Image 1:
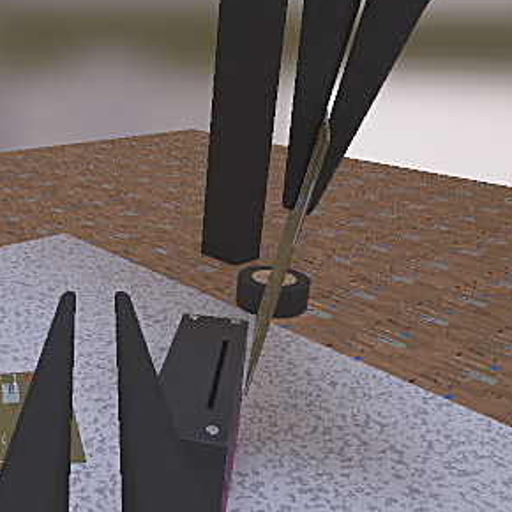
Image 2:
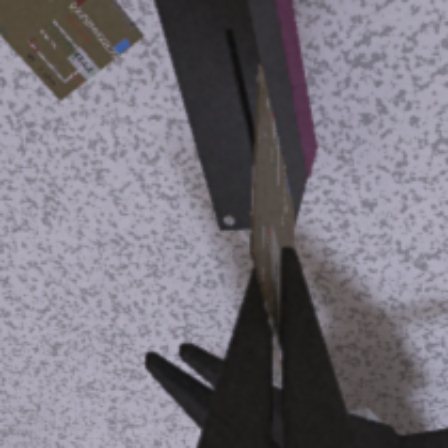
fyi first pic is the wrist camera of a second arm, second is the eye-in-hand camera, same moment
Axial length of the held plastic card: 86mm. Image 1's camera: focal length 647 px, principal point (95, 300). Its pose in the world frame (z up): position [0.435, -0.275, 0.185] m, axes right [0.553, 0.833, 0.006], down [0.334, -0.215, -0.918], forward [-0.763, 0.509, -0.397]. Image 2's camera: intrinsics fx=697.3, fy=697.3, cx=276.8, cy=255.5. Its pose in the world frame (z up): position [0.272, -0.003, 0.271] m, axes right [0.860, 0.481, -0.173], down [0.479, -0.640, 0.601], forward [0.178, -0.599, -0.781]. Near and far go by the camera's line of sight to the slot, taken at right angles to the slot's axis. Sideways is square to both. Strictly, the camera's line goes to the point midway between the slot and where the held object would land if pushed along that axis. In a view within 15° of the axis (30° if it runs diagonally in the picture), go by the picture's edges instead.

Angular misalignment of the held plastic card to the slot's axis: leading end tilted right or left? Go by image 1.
left

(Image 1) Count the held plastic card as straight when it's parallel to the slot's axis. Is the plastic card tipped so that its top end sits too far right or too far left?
right

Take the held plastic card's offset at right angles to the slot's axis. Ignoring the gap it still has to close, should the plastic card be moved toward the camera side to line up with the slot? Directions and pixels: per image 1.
No

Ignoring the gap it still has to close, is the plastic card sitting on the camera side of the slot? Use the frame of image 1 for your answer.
Yes

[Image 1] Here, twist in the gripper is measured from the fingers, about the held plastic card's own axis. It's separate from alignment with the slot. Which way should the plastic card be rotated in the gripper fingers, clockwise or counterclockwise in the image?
Clockwise

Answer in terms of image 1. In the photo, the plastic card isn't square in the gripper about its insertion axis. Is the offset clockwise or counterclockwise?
Counterclockwise

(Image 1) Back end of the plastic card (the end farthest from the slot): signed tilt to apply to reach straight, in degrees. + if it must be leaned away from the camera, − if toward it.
5°
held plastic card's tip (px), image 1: (251, 352)
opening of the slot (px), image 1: (218, 369)
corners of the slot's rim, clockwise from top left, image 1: (223, 338), (228, 339), (212, 407), (206, 406)
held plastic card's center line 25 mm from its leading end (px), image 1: (270, 293)
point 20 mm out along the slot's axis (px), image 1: (223, 322)
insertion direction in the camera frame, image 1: [-0.01, 0.92, 0.40]
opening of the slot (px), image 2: (246, 112)
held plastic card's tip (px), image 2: (277, 140)
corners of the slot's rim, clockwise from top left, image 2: (225, 32), (231, 31), (265, 182), (260, 182)
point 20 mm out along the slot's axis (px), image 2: (233, 140)
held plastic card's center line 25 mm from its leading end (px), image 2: (277, 185)
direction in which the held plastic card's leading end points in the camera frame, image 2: [0.00, -0.65, 0.76]
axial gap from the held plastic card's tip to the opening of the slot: 12 mm
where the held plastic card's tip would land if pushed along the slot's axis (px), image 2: (283, 124)
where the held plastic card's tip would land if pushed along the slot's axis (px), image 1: (248, 381)

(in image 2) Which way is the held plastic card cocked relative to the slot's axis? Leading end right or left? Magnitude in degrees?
10° left
